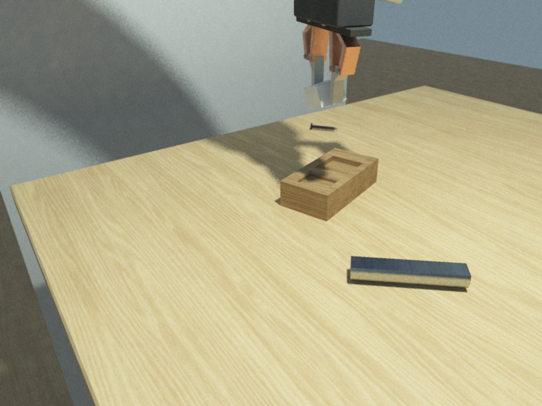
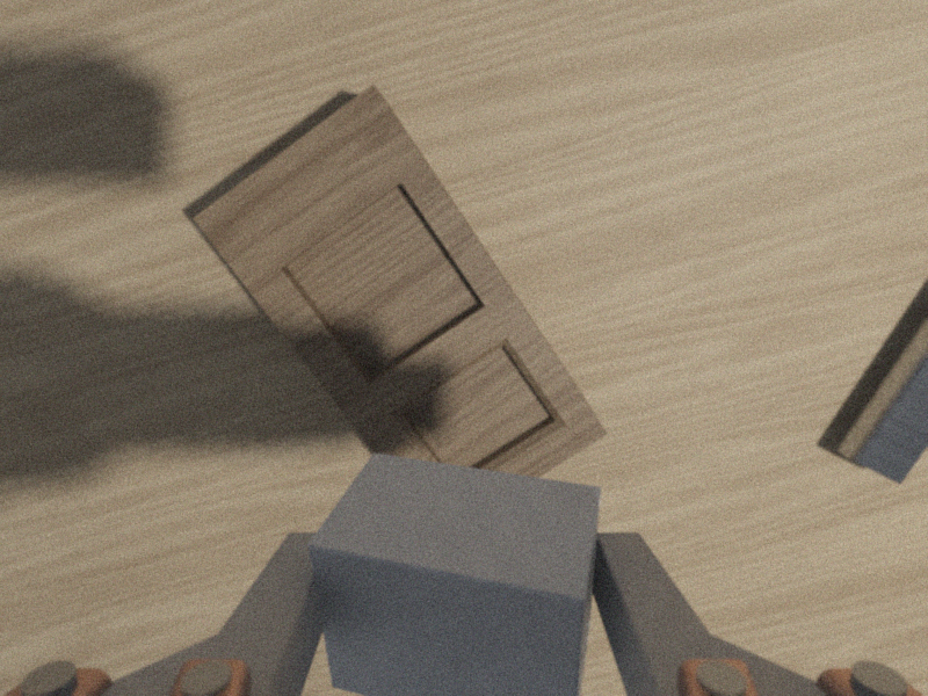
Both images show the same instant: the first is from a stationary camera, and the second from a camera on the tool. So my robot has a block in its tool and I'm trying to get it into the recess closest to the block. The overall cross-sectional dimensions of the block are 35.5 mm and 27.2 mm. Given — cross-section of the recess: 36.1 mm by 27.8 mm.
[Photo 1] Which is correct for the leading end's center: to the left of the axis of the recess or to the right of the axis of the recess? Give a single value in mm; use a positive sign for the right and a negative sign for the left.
8

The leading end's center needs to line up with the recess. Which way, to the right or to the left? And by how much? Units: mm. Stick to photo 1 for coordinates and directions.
left, 8 mm

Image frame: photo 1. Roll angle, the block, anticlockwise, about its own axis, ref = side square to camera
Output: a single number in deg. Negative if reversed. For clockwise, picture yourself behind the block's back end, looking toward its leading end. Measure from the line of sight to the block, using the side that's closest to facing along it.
22

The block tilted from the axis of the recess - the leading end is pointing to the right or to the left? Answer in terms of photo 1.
right

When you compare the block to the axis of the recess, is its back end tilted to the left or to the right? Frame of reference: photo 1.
left

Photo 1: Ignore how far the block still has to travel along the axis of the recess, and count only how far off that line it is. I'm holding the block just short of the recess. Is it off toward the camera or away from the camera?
It's off away from the camera.

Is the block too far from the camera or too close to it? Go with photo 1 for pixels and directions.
Too far from the camera, by 6 mm.

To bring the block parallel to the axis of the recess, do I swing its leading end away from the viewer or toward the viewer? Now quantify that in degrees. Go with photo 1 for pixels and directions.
away, 11 degrees

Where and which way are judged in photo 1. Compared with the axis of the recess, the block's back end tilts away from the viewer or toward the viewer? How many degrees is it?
away, 11 degrees

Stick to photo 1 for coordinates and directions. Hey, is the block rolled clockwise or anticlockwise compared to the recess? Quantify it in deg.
clockwise, 34 degrees
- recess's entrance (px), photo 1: (317, 179)
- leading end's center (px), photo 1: (327, 104)
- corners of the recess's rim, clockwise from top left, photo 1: (296, 180), (310, 171), (338, 179), (324, 188)
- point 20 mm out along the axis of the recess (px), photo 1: (317, 162)
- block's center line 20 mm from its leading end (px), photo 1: (322, 84)
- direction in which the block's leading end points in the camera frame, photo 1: [0.30, 0.92, 0.26]
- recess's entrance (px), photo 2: (478, 419)
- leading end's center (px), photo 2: (483, 537)
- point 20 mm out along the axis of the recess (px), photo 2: (481, 445)
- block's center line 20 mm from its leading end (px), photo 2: (445, 638)
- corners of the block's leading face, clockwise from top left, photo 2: (374, 451), (601, 485), (590, 621), (387, 579)
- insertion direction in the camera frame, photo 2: [-0.01, -0.24, 0.97]
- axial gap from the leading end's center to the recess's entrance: 82 mm
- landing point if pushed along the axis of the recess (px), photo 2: (471, 386)
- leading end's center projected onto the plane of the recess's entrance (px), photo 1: (324, 177)

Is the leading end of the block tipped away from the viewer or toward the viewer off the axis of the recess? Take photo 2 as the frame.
toward

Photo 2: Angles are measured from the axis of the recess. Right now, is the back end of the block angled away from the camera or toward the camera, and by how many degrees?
Away from the camera, 10 degrees
